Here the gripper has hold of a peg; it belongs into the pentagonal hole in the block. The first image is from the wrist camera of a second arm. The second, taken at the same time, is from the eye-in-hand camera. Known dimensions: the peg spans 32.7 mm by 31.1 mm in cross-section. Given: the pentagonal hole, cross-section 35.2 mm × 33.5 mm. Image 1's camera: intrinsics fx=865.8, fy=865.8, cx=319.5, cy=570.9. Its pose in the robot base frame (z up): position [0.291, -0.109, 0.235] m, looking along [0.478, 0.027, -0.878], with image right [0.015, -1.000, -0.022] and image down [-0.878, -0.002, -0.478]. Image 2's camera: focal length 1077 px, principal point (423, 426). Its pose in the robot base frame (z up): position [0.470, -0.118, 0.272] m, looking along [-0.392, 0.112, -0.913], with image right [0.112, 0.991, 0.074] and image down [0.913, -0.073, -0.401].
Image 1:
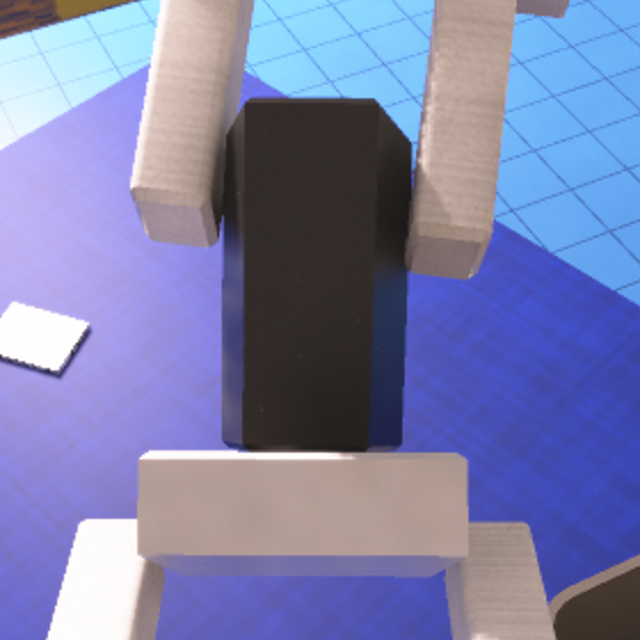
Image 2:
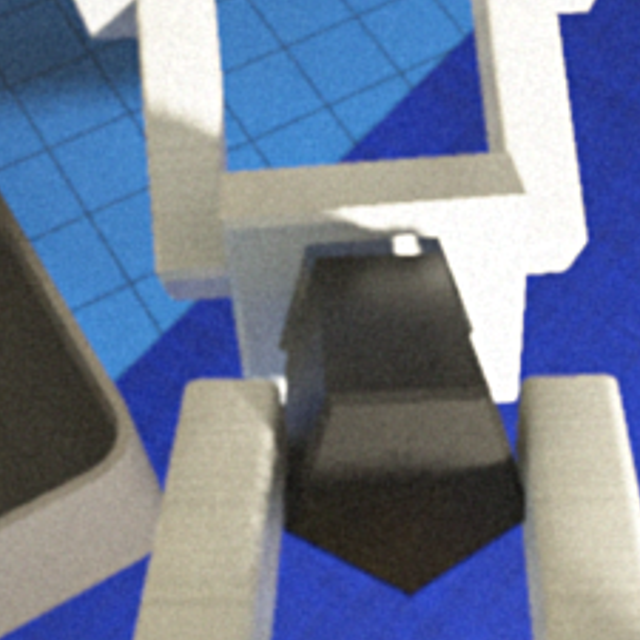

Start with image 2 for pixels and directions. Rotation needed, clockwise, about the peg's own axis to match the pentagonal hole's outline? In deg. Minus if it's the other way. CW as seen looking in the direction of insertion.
-2.2
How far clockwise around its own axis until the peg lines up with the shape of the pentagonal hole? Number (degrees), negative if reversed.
-2.2
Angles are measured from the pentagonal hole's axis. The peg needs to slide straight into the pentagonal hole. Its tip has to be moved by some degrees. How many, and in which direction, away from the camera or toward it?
14.5 degrees, toward the camera.
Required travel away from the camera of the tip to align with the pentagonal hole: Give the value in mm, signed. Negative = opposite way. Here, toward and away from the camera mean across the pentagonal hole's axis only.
-0.3
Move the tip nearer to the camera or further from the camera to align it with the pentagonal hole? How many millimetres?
0.3 mm nearer
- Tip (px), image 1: (309, 450)
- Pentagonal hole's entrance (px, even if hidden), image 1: (309, 475)
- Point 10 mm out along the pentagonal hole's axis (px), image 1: (310, 419)
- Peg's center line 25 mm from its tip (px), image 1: (312, 302)
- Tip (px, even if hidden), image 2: (379, 330)
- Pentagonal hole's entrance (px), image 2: (376, 313)
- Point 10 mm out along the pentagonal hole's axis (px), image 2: (382, 349)
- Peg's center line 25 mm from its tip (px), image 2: (391, 395)
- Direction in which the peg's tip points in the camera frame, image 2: [-0.11, -0.47, 0.88]
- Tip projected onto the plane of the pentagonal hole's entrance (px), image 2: (376, 314)
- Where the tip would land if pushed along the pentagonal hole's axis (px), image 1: (309, 475)
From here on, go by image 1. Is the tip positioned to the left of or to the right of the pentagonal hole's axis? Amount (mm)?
0.0 mm
